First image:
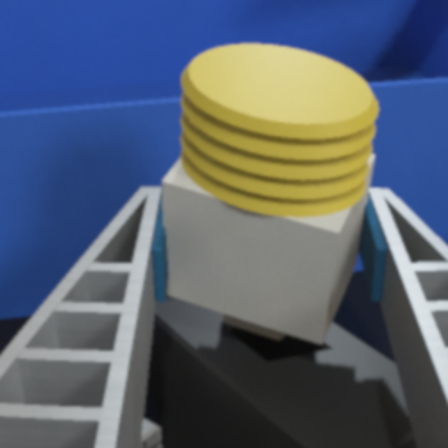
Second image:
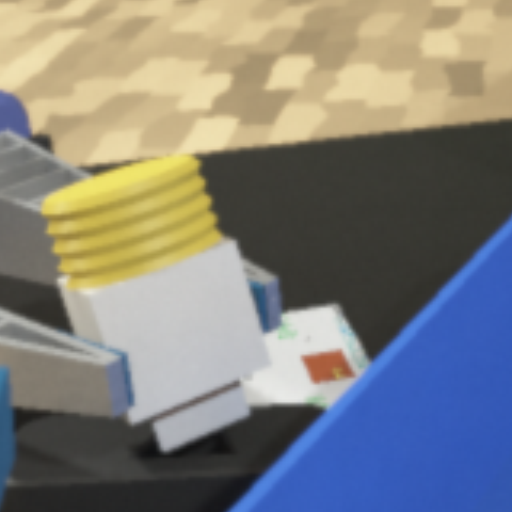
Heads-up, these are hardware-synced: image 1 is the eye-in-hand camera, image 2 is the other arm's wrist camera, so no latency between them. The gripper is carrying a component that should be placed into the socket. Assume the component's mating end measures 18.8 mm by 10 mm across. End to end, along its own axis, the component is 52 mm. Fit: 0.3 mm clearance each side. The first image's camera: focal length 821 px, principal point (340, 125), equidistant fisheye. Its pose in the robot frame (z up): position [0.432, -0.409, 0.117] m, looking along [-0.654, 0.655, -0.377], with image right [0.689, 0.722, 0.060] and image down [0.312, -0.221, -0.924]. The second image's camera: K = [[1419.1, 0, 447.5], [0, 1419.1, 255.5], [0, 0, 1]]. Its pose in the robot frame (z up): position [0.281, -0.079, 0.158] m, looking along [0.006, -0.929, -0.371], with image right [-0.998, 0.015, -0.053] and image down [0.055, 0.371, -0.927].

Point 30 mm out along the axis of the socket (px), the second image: (167, 302)
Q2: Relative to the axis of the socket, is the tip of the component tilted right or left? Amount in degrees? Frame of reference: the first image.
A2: Left, 2°
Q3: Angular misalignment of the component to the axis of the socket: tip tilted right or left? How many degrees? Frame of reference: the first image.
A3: Left, 2°
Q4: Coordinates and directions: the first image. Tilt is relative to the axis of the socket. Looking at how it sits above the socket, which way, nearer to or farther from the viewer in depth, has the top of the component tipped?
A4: Toward the viewer
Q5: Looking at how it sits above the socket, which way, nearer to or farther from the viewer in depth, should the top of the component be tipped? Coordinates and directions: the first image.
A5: Away from the viewer
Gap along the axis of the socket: 2.8 mm
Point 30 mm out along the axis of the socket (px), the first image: (273, 193)
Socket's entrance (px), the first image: (270, 333)
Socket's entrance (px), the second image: (186, 441)
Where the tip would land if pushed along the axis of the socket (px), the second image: (200, 440)
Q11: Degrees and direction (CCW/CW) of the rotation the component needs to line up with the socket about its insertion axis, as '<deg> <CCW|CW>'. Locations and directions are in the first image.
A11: 31 CW
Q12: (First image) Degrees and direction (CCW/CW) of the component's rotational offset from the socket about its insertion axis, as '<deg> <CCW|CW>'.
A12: 31 CCW
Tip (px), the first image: (261, 314)
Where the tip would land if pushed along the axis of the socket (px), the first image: (260, 326)
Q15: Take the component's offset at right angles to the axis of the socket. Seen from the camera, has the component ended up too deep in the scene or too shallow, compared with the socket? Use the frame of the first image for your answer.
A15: Too deep
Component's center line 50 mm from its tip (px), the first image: (278, 91)
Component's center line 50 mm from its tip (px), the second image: (121, 187)
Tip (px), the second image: (198, 427)
